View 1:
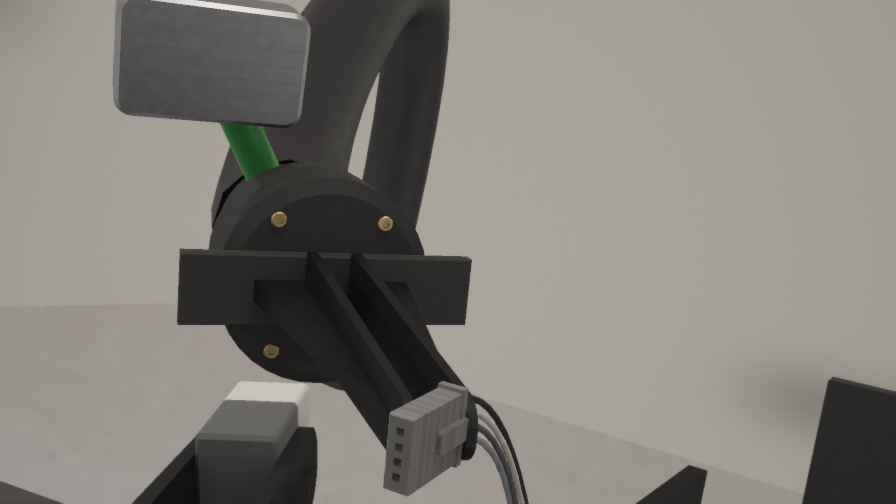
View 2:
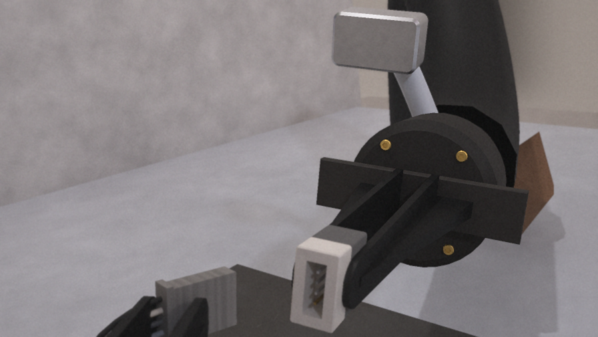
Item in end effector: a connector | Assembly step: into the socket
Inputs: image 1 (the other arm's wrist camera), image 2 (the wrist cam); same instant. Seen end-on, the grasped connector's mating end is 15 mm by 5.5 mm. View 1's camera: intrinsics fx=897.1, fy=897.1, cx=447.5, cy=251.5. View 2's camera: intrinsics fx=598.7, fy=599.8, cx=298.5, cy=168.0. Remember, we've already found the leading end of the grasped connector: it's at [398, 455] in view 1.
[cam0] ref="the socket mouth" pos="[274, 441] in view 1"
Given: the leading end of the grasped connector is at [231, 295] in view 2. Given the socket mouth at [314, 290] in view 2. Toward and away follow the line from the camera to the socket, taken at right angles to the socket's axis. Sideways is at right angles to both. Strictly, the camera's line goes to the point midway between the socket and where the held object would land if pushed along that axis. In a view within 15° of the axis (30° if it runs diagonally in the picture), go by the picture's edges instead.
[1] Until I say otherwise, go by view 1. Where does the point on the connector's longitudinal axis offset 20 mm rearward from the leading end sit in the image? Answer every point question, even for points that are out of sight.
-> [449, 424]
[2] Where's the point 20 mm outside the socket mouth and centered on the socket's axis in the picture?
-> [298, 400]
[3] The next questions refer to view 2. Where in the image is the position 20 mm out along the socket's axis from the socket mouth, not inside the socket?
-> [282, 319]
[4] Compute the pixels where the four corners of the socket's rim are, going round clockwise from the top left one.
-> [306, 260], [327, 265], [321, 319], [301, 314]
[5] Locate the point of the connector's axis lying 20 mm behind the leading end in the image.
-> [164, 315]
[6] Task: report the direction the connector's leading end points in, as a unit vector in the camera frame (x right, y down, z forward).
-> [0.76, -0.12, 0.63]
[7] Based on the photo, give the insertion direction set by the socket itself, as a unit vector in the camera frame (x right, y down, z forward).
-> [0.40, -0.16, 0.90]
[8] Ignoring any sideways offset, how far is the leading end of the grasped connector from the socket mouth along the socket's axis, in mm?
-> 6.3 mm
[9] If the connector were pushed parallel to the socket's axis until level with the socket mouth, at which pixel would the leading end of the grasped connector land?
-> [242, 287]
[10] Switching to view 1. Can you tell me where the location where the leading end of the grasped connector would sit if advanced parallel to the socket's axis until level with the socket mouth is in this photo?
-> [394, 469]
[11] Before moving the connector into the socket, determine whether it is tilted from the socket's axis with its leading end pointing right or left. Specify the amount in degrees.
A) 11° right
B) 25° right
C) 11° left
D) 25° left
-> D
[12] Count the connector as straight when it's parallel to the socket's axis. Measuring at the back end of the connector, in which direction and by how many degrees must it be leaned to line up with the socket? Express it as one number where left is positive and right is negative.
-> +25°
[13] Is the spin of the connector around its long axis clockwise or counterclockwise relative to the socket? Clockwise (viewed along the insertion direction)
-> counterclockwise
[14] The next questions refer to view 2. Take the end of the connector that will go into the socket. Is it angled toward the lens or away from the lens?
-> Toward the lens
